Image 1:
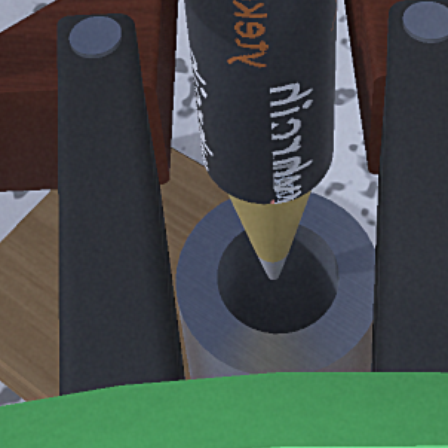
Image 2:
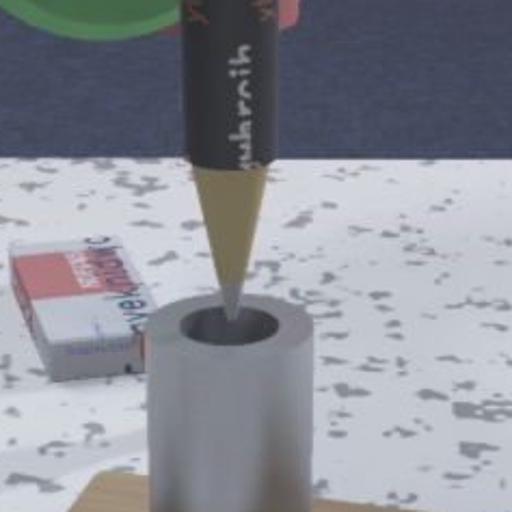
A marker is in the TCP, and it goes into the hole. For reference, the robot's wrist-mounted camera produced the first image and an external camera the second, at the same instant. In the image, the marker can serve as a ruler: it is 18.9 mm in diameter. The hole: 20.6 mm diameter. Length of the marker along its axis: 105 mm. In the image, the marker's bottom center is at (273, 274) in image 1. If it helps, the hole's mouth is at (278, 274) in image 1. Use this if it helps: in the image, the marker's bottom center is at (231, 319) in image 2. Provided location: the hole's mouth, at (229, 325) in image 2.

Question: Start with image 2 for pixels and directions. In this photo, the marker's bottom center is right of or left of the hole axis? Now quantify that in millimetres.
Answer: 1 mm right
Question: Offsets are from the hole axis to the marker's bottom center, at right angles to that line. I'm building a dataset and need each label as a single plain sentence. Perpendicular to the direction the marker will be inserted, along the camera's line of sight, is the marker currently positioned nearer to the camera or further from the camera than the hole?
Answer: It is positioned further from the camera.
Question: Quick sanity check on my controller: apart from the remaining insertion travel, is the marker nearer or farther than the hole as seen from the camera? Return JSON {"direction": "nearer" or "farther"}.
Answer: {"direction": "farther"}
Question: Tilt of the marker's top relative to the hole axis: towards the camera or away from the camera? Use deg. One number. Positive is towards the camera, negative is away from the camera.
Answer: -0.2
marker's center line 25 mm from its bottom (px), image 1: (269, 186)
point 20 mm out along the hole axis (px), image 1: (275, 205)
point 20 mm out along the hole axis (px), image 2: (228, 232)
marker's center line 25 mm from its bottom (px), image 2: (230, 202)
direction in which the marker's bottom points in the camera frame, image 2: [0.01, 0.89, 0.45]
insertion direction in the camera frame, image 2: [0.01, 0.89, 0.46]
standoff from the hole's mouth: 1 mm
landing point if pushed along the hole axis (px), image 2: (231, 323)
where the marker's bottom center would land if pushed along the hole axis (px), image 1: (273, 278)
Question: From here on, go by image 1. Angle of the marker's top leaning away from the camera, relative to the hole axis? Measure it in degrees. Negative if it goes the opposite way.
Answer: -0.2
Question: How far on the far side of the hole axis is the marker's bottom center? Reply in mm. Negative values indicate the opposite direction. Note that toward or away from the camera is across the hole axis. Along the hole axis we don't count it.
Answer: -1
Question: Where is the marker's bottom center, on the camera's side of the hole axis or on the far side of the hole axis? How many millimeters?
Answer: 1 mm to the camera's side
